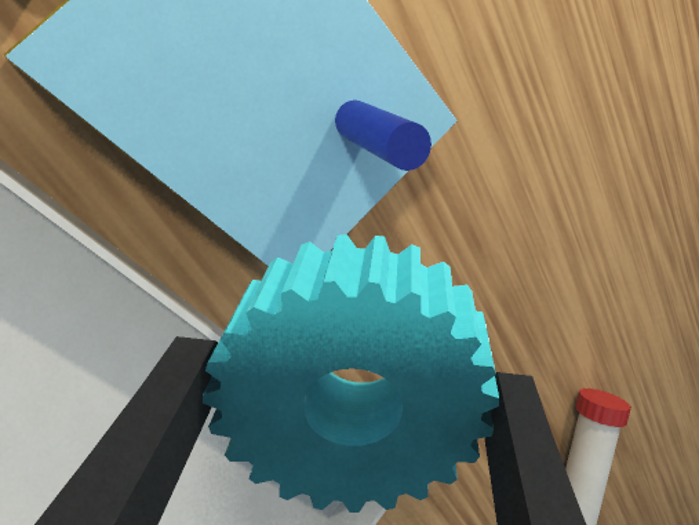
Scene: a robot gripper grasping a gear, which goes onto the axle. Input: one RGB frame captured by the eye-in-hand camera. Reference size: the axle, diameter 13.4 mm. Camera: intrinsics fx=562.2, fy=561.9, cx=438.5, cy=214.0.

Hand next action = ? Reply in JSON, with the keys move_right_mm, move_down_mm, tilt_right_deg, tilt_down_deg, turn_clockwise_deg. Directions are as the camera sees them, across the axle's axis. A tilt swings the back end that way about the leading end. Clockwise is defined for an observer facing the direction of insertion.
{"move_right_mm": 38.1, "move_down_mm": -15.8, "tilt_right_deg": 26, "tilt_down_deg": -3, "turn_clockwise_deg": 0}
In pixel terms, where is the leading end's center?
(361, 348)
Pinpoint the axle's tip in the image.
(409, 146)
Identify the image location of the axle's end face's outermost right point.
(431, 144)
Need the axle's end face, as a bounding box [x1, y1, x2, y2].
[386, 122, 431, 170]
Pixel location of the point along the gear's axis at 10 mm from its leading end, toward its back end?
(355, 391)
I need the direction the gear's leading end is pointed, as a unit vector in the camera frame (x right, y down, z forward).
[-0.04, -0.39, 0.92]
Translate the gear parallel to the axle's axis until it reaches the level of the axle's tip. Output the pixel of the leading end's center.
(273, 225)
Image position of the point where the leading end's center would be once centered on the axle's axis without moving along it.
(555, 217)
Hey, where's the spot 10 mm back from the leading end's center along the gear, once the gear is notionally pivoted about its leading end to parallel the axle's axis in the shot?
(386, 383)
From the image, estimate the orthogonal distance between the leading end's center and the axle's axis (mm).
41.3
